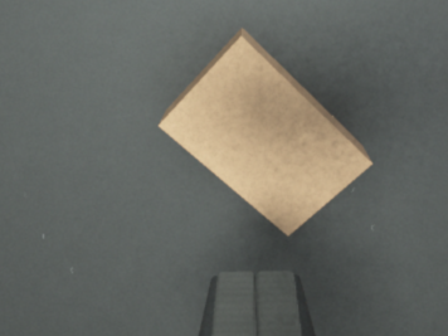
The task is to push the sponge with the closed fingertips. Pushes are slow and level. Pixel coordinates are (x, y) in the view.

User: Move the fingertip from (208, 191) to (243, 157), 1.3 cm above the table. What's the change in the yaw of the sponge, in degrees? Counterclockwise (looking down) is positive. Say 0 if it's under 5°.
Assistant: 0
